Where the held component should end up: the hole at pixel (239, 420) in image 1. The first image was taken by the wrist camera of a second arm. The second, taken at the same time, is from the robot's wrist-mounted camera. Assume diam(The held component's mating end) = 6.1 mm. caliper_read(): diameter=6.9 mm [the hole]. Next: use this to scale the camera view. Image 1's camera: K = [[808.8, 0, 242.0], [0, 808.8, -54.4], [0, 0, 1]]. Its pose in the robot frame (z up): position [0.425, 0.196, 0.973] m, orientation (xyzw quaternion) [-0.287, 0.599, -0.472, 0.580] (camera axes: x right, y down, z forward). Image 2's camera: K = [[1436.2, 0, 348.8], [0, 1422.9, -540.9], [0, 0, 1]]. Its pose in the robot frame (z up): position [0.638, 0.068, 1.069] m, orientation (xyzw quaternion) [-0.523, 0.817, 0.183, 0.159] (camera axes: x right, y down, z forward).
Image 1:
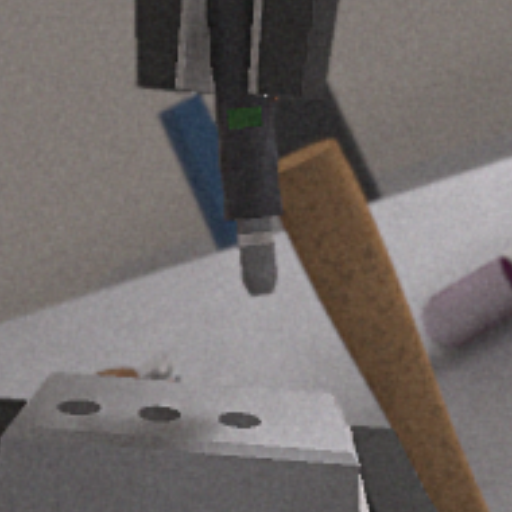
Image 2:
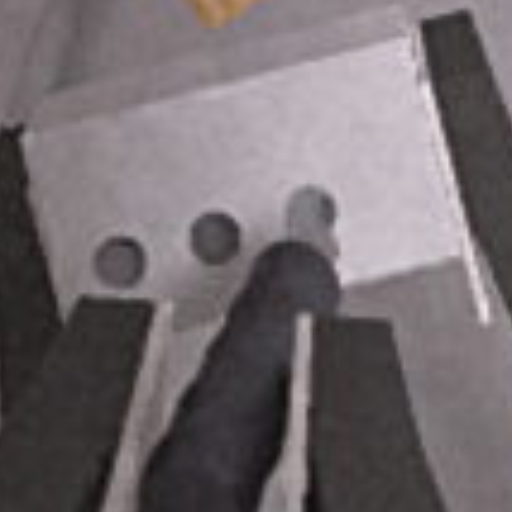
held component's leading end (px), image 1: (261, 294)
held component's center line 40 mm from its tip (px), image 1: (238, 56)
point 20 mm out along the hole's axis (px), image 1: (248, 284)
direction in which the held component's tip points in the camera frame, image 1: [0.10, 0.95, -0.28]
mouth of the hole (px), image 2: (310, 213)
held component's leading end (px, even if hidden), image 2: (317, 240)
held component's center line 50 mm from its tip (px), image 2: (194, 503)
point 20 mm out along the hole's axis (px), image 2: (305, 291)
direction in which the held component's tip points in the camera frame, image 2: [0.18, 0.10, 0.98]
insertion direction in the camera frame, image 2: [0.00, 0.07, 1.00]
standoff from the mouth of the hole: 17.9 mm
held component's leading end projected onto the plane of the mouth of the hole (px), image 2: (320, 175)
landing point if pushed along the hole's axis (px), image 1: (254, 411)
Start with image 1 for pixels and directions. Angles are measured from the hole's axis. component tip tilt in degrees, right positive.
10
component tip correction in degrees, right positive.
-10
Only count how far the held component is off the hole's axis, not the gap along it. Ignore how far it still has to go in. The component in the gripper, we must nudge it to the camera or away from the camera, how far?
To the camera, 4.3 mm.
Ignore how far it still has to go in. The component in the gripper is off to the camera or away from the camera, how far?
Away from the camera, 4.3 mm.
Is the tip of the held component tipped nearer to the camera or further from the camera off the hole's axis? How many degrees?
nearer, 4°
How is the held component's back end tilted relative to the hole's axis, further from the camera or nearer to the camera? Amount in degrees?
further, 4°
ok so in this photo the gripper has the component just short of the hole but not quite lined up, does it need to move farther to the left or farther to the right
farther to the left
